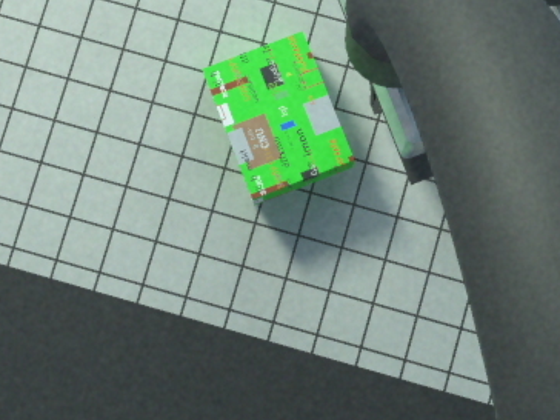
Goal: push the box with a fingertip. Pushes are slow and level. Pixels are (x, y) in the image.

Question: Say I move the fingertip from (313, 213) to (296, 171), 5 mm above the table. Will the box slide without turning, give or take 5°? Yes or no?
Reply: Yes

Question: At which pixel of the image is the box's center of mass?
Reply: (278, 118)

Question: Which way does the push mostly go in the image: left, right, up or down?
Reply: up
